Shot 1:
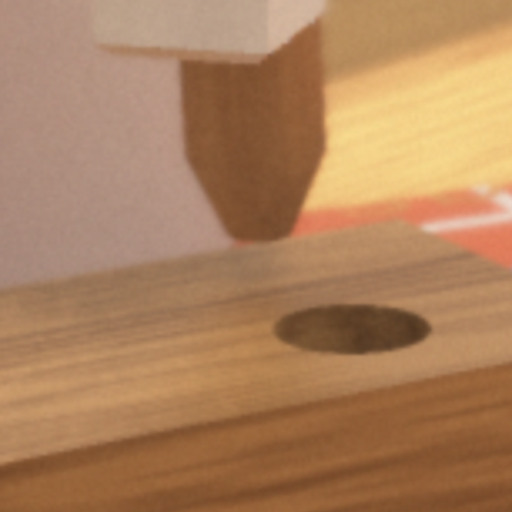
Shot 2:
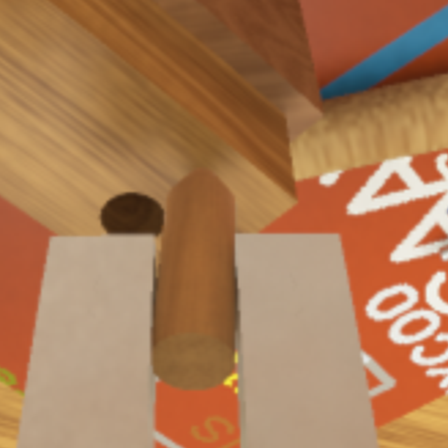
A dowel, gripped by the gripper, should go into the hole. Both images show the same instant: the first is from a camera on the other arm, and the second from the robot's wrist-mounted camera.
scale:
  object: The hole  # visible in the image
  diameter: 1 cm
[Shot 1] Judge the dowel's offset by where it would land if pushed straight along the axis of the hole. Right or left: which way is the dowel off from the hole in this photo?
It's off to the left.
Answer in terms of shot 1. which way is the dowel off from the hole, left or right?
left
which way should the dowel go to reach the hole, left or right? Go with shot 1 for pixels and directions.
right
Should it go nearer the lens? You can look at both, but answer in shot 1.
Yes
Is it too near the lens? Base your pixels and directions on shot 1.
No
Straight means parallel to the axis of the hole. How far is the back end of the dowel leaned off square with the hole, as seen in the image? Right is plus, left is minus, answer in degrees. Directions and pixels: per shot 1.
-2°
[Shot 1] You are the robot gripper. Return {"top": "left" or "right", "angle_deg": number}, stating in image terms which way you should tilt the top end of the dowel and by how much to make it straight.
{"top": "right", "angle_deg": 2}
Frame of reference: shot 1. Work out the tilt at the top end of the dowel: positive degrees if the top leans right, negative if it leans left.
-2°
